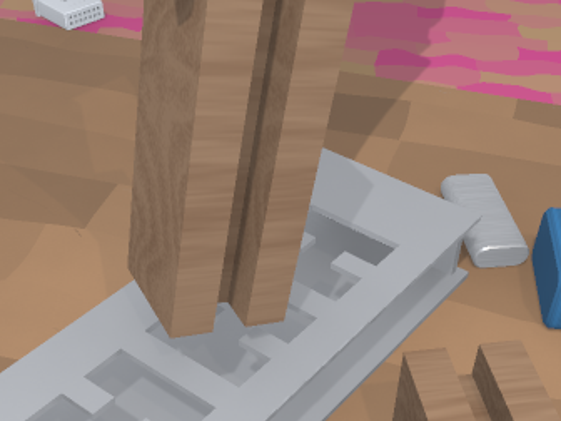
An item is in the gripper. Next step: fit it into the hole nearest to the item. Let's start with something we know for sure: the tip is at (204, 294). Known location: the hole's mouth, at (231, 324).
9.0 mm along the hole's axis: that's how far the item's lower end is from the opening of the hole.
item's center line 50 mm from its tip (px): (233, 90)
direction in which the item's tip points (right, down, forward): [-0.20, 0.74, 0.64]
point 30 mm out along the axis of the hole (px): (226, 224)
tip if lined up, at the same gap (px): (230, 296)
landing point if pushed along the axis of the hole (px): (207, 321)
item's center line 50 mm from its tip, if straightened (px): (187, 99)
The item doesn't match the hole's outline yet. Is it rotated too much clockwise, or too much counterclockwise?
It's rotated too much clockwise.
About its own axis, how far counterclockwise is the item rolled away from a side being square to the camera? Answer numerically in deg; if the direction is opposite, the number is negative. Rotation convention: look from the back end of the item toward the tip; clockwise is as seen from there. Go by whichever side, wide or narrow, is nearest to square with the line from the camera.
27
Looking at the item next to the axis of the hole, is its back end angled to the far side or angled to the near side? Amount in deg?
far side, 6°
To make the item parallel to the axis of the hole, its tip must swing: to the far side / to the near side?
far side
